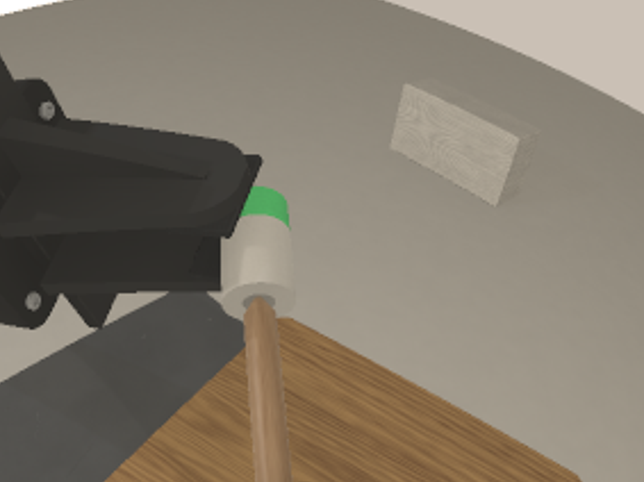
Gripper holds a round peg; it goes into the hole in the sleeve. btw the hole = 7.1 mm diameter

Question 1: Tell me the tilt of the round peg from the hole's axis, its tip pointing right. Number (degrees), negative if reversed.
-1
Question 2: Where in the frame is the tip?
[258, 298]
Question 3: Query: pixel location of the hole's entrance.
[258, 302]
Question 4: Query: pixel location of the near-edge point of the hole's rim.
[258, 294]
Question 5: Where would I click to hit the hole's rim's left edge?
[242, 303]
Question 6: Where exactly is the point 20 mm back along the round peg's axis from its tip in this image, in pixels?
[265, 386]
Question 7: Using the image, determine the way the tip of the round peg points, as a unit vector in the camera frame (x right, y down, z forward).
[-0.09, -0.92, 0.39]
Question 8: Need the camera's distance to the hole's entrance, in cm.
12.9 cm
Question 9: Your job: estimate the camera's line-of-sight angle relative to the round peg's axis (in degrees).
58 deg
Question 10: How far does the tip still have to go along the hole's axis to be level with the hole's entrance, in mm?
0.2 mm
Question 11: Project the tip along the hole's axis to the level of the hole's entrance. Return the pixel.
[258, 298]
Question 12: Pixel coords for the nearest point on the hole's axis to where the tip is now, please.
[259, 303]
